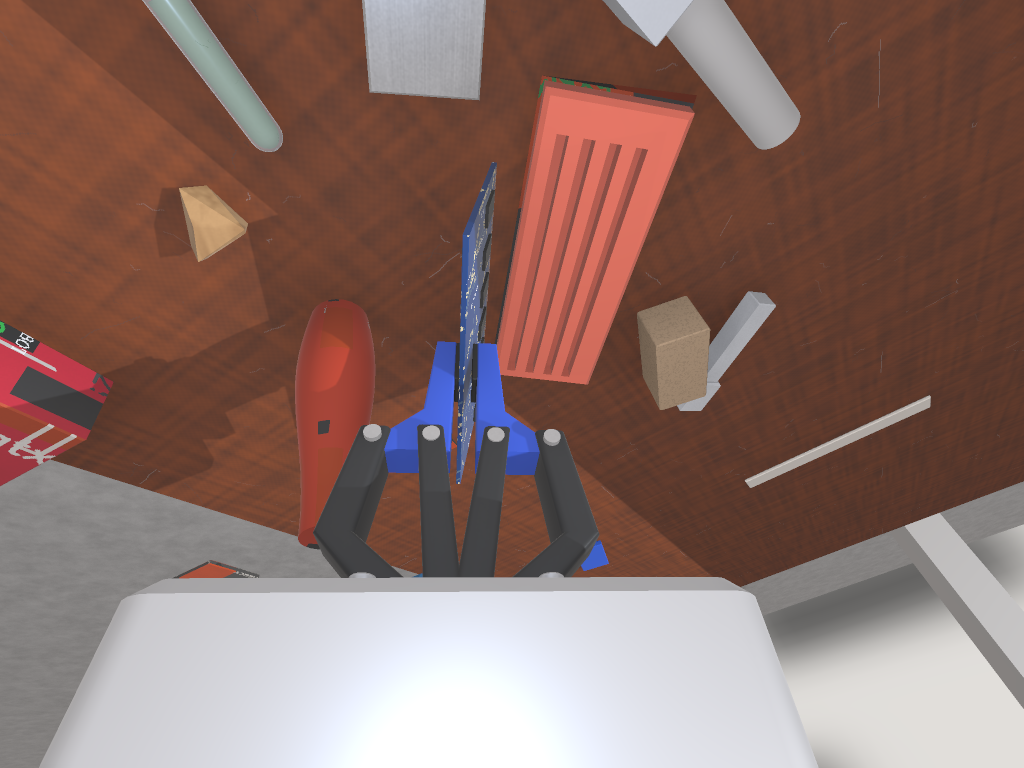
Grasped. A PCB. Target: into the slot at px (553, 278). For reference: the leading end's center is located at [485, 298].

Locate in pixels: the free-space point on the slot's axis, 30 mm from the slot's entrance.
[558, 329]
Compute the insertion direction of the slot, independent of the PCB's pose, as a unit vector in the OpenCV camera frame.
[0.00, -0.72, 0.69]
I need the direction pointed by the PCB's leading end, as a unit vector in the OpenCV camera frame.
[0.11, -0.68, 0.73]
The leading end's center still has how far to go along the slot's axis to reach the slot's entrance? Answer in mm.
6.5 mm
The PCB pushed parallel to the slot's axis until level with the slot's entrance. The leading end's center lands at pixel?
[486, 288]
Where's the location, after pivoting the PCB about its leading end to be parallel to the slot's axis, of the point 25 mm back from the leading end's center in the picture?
[482, 342]
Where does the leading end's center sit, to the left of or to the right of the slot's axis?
left
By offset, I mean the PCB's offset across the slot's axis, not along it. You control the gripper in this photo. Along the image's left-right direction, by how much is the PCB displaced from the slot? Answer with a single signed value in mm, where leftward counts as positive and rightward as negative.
+26.0 mm
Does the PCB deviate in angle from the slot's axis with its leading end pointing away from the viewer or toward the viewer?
away
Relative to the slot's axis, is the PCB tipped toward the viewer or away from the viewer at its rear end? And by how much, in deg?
4° toward
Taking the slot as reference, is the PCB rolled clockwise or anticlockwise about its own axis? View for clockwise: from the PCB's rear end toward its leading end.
anticlockwise
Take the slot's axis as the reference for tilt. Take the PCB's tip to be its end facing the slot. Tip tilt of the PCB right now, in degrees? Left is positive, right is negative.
-6°
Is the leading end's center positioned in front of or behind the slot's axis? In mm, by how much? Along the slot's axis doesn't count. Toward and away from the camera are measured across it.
3.7 mm behind
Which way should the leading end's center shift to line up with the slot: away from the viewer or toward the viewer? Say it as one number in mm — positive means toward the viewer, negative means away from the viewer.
+3.7
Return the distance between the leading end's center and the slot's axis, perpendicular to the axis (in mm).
26.3
